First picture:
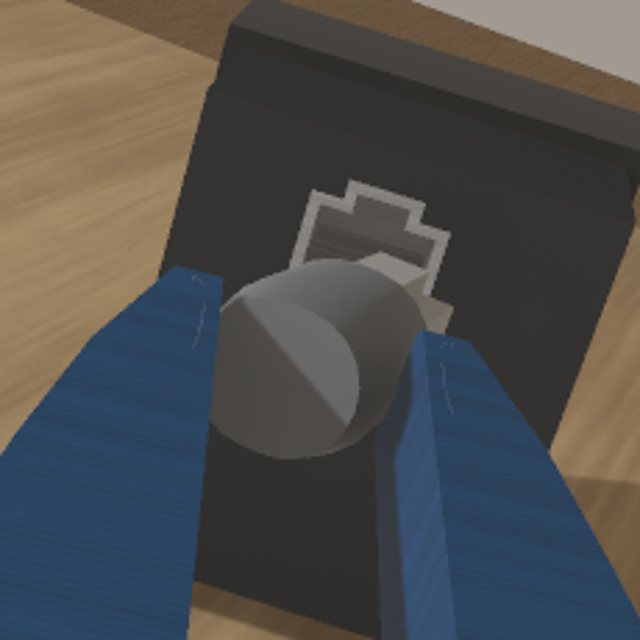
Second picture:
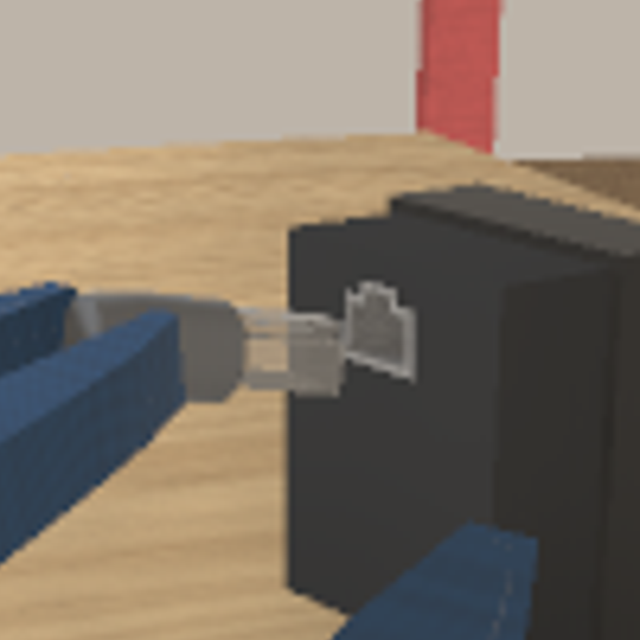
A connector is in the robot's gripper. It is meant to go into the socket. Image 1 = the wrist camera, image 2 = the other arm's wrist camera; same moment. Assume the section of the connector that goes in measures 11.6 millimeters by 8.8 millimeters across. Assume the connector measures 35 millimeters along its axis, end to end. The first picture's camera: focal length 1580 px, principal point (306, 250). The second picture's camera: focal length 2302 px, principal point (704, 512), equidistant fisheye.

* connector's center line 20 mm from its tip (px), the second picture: (188, 348)
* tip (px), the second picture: (324, 359)
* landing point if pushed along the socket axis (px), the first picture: (396, 272)
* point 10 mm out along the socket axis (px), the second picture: (320, 345)
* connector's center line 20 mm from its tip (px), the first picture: (329, 347)
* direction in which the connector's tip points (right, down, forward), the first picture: [0.28, -0.09, 0.96]

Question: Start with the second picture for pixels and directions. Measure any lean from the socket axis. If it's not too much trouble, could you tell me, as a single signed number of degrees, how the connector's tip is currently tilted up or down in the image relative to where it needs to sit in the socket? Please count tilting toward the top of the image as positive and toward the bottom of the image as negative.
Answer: -14°
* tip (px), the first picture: (385, 315)

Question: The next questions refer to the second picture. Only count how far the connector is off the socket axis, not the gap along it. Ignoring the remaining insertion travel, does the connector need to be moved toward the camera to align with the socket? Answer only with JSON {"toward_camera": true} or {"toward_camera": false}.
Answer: {"toward_camera": false}

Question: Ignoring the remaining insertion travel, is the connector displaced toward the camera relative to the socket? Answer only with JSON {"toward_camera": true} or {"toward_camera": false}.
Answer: {"toward_camera": true}
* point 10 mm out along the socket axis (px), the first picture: (357, 288)

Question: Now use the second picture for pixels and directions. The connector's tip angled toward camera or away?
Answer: toward
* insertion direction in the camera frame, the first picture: [0.14, -0.33, 0.94]
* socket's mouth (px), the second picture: (377, 334)
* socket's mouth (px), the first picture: (367, 253)

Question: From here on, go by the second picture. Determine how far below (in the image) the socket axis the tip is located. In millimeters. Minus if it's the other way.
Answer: 2
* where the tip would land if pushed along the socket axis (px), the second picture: (393, 346)
